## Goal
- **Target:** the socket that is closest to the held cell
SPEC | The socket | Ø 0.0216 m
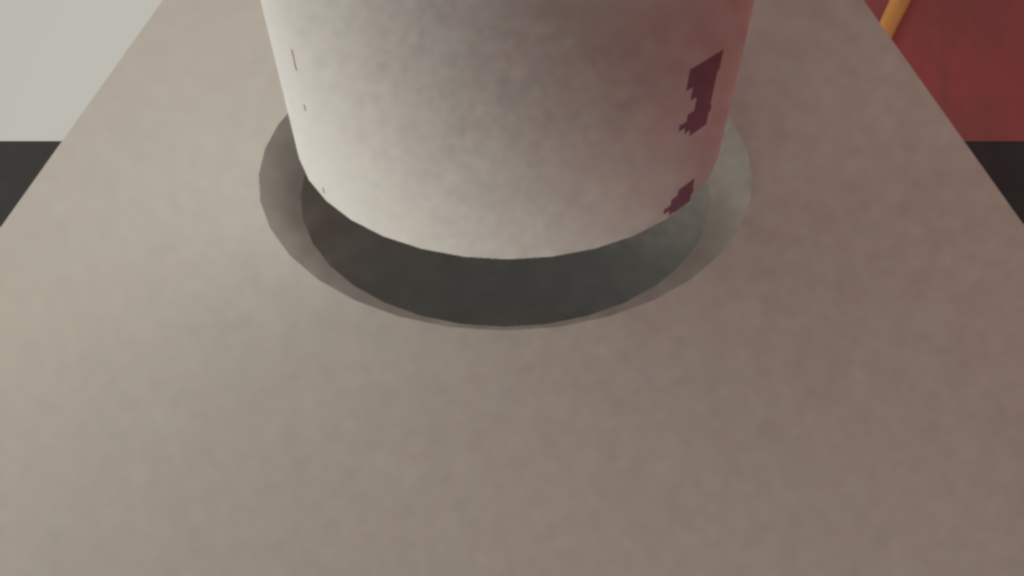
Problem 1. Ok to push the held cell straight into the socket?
Yes. It's lined up and straight, so slide it straight in.
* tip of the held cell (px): (508, 122)
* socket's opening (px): (505, 149)
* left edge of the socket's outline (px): (298, 150)
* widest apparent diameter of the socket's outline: 421 px
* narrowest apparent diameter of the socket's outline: 251 px
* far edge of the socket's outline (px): (505, 46)
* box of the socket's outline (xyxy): [294, 47, 716, 297]
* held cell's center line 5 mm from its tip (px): (508, 29)
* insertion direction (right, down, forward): [0.00, 0.70, 0.72]
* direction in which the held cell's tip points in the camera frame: [0.00, 0.70, 0.72]
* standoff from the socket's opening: 1 mm
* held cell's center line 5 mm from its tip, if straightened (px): (508, 29)
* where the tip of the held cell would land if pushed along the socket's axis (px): (508, 146)
